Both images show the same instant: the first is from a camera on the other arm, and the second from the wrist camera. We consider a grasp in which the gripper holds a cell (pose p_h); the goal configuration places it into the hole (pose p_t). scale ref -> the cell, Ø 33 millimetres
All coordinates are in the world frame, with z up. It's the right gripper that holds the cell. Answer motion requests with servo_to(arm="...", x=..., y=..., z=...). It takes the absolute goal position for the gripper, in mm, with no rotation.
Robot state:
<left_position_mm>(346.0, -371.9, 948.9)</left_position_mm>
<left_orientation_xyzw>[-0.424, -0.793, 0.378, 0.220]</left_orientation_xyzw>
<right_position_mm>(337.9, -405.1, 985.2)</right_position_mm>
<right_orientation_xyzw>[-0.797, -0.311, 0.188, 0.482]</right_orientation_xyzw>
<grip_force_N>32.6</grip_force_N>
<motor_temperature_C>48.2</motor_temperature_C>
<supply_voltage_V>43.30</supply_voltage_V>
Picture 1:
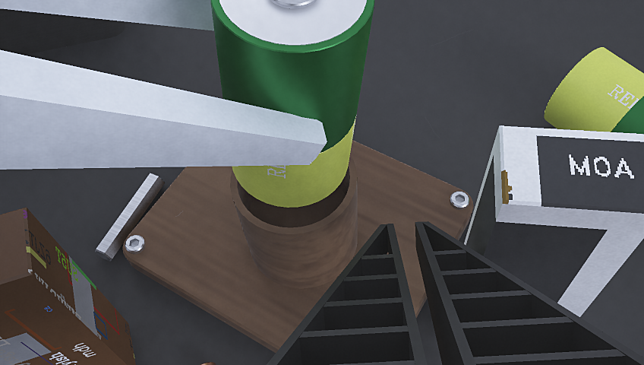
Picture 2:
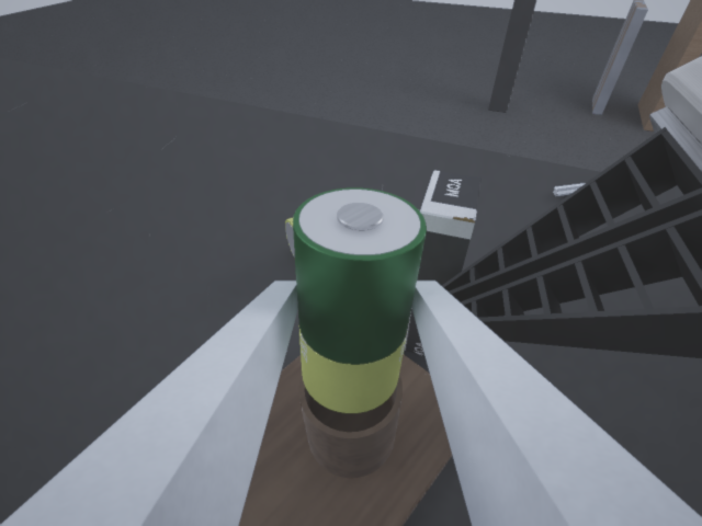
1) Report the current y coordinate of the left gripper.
-371.9 mm

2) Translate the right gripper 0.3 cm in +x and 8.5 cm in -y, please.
servo_to(arm="right", x=340.9, y=-490.1, z=985.2)

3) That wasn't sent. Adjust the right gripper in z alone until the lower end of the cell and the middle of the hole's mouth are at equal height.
servo_to(arm="right", x=337.9, y=-405.1, z=974.2)

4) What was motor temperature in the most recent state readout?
48.2 C
